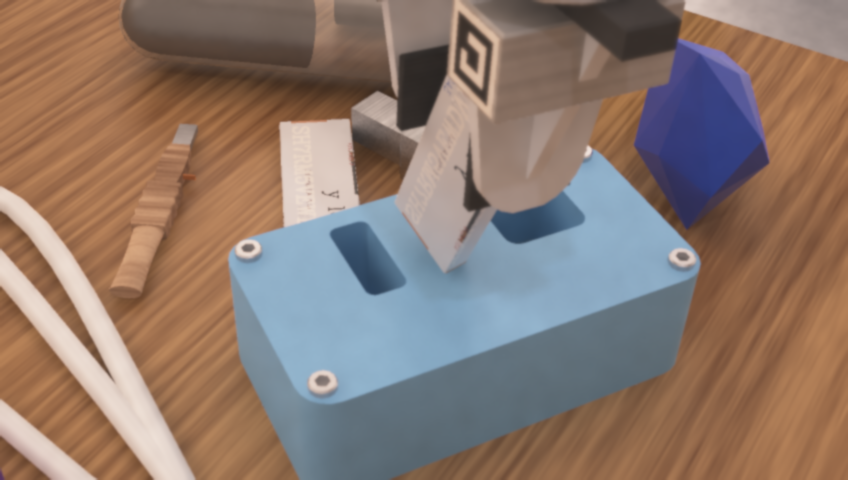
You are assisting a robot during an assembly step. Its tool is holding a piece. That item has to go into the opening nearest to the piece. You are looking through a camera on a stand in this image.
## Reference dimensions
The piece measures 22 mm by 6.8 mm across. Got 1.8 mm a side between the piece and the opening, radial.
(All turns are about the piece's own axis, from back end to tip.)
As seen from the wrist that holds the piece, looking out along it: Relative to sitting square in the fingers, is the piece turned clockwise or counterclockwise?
Counterclockwise
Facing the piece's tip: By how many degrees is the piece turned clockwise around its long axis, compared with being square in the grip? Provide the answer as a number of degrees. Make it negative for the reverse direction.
+11
